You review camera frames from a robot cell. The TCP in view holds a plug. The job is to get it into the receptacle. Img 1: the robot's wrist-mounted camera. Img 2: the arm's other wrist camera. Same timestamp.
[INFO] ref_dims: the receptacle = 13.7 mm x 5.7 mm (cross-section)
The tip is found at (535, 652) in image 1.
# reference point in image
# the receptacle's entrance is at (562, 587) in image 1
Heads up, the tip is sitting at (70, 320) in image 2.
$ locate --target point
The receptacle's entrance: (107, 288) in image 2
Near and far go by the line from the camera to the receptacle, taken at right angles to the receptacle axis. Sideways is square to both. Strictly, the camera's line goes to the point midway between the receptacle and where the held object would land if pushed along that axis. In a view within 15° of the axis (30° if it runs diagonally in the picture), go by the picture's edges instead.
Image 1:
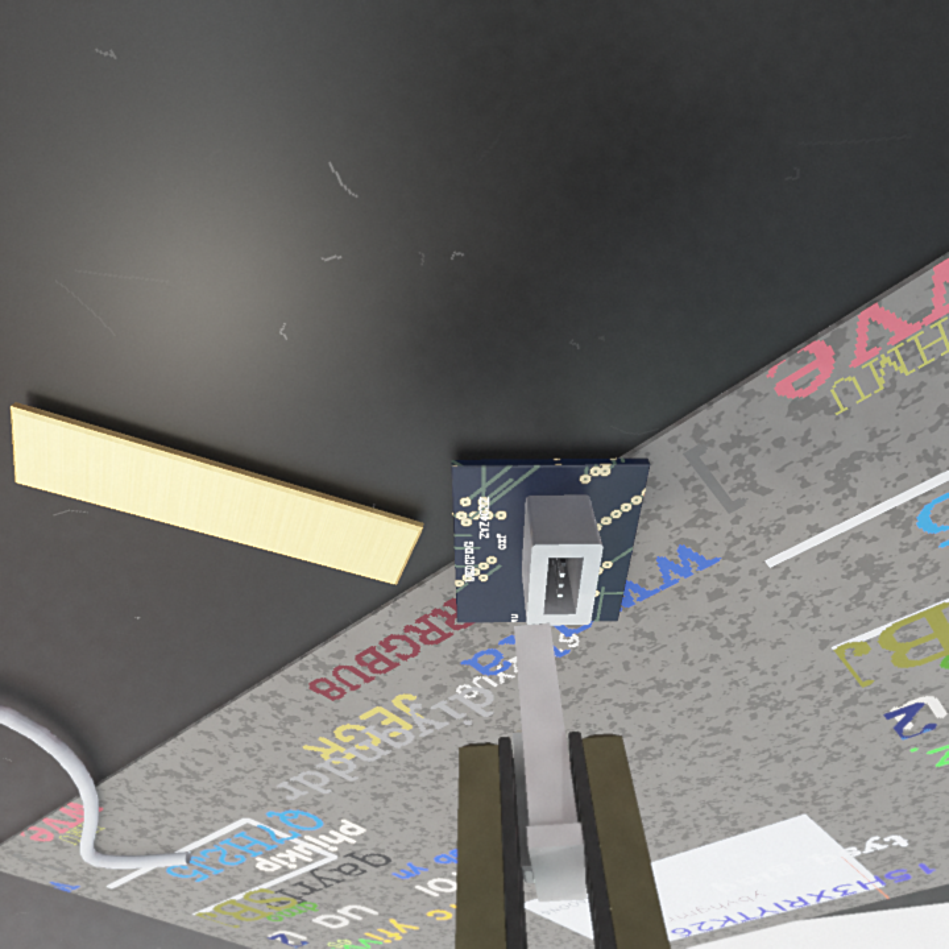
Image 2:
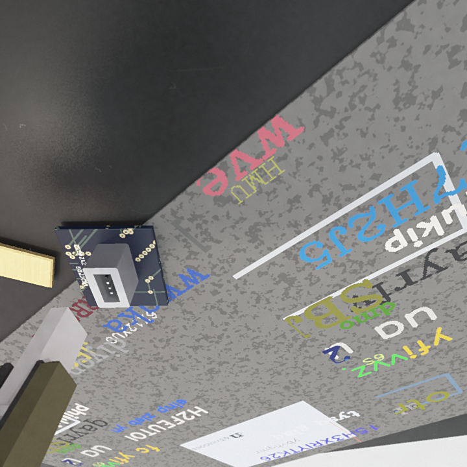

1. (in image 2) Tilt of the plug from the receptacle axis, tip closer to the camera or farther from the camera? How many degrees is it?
0°

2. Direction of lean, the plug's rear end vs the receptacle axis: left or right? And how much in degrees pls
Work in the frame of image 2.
0°

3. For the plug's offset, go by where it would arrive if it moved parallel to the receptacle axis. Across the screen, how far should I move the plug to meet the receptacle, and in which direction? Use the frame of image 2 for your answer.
5.6 mm to the right

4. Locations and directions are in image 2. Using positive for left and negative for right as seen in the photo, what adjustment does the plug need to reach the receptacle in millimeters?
-5.6 mm

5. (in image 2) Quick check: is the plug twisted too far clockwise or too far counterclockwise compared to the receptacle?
counterclockwise

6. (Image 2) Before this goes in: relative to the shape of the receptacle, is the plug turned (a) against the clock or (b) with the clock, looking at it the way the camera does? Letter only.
a
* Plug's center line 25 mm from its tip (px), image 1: (555, 838)
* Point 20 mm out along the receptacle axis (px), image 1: (581, 694)
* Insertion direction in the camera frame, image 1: [-0.01, -0.59, 0.81]
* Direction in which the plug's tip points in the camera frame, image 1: [-0.01, -0.59, 0.81]
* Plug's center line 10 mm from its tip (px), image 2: (53, 351)
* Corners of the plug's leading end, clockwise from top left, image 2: (51, 307), (68, 305), (87, 333), (72, 334)
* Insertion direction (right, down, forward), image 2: [-0.01, -0.59, 0.81]
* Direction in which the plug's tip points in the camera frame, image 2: [-0.01, -0.59, 0.81]
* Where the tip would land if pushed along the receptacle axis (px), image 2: (88, 286)
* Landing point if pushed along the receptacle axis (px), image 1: (527, 582)

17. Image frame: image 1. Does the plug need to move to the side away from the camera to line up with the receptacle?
Yes

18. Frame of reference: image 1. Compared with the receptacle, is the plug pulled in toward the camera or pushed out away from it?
Pulled in
